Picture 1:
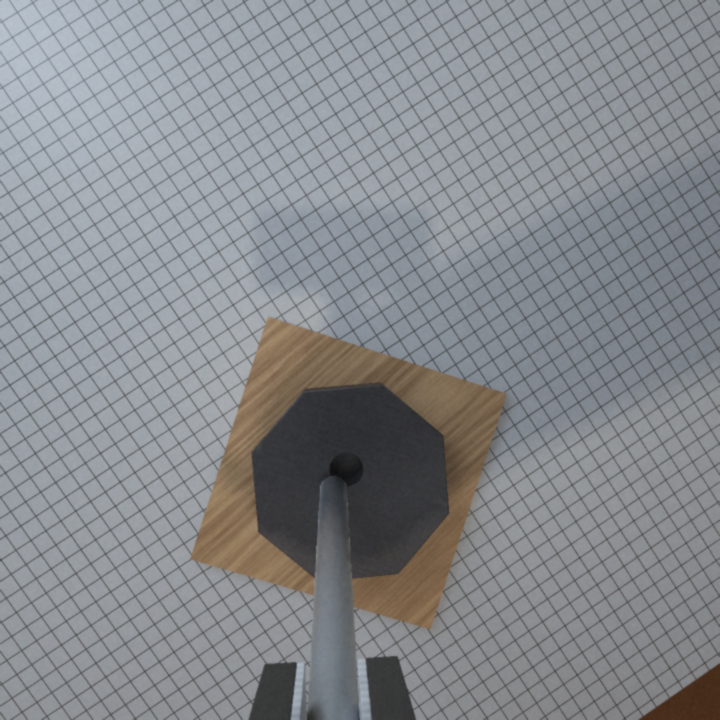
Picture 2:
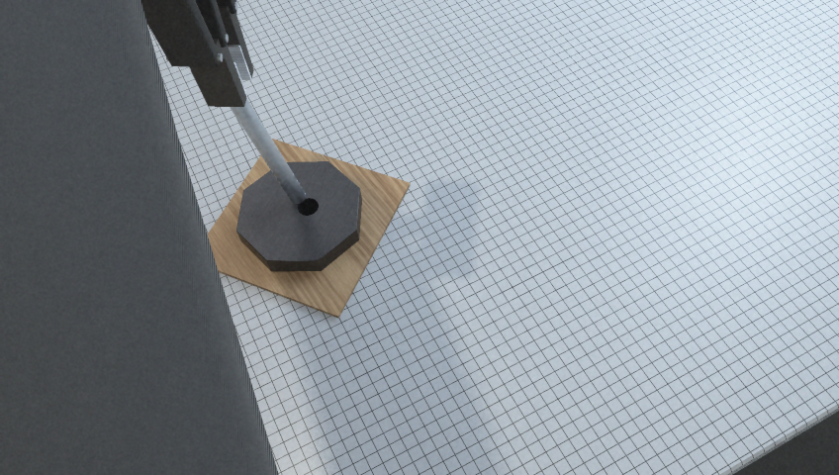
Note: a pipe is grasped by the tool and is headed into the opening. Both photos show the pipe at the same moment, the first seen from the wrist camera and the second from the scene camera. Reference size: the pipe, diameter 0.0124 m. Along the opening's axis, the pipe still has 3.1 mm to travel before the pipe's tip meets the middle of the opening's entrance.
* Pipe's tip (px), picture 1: (333, 488)
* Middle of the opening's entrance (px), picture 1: (346, 469)
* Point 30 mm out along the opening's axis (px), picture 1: (348, 486)
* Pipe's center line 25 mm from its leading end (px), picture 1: (333, 515)
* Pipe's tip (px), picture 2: (298, 197)
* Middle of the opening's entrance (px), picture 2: (308, 206)
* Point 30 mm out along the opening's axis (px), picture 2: (300, 183)
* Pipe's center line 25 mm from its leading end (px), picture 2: (285, 177)
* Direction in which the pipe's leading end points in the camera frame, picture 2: [0.23, 0.53, 0.81]
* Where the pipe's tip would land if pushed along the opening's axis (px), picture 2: (299, 199)
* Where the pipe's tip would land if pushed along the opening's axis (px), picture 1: (333, 486)
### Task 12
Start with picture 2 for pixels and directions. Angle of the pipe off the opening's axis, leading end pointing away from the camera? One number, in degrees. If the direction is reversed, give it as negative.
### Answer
-4.5
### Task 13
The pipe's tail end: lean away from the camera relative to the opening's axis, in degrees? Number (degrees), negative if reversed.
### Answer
4.5
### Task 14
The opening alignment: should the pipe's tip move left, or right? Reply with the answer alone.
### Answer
Right
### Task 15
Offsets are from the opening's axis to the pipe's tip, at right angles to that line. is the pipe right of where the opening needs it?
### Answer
no
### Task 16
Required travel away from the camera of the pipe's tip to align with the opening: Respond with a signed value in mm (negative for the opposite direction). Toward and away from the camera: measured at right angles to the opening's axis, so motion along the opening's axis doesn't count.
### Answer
-8.9
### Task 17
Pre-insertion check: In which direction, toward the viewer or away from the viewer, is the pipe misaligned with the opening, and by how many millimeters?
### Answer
Away from the viewer, 8.9 mm
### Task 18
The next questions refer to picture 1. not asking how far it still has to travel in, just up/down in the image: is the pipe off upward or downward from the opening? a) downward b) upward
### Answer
a
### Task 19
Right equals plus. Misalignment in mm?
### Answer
-6.1 mm
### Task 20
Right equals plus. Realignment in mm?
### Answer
6.1 mm
